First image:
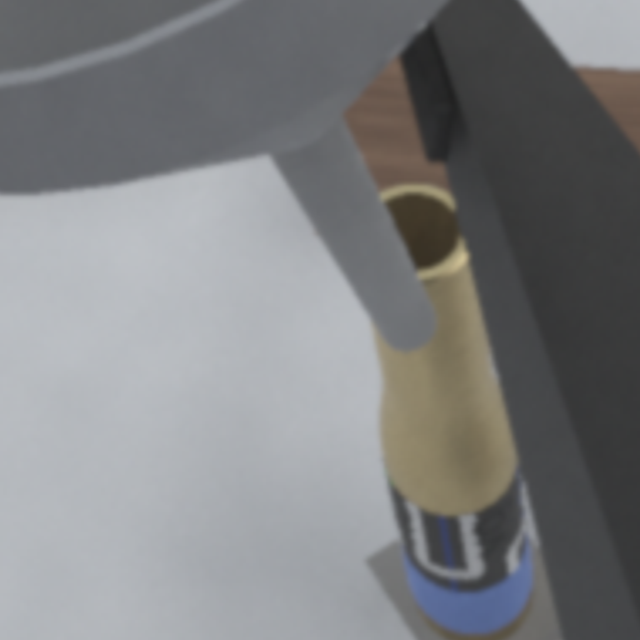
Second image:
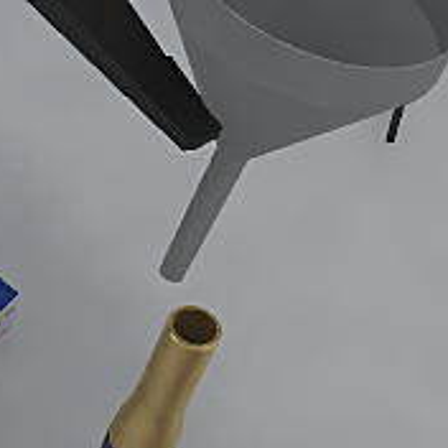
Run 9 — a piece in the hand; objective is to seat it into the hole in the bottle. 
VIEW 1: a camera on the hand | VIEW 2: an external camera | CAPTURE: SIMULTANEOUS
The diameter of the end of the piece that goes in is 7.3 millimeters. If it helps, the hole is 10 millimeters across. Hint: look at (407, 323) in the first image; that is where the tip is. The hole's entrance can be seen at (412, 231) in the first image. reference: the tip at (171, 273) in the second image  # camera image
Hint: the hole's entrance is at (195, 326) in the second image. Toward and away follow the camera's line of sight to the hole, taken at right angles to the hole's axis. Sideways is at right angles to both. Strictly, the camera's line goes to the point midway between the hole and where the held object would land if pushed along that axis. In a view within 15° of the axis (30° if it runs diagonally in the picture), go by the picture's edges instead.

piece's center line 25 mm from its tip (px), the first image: (331, 182)

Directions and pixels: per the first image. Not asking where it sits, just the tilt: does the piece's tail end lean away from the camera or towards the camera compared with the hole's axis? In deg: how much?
4° towards

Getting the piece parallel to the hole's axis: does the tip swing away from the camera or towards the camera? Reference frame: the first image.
towards

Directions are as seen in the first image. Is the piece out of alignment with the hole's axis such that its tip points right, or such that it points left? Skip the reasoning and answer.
right

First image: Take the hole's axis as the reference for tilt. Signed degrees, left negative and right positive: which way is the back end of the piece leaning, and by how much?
-10°
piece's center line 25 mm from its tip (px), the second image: (214, 188)
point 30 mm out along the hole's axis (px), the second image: (236, 239)

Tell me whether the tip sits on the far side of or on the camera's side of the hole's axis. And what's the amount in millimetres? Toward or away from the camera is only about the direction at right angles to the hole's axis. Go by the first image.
12.9 mm to the camera's side
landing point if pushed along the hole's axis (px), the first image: (411, 342)
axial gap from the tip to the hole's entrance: 3.3 mm
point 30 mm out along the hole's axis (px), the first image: (380, 34)
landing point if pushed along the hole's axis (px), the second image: (167, 282)

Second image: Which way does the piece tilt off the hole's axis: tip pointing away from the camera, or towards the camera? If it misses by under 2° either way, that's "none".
towards
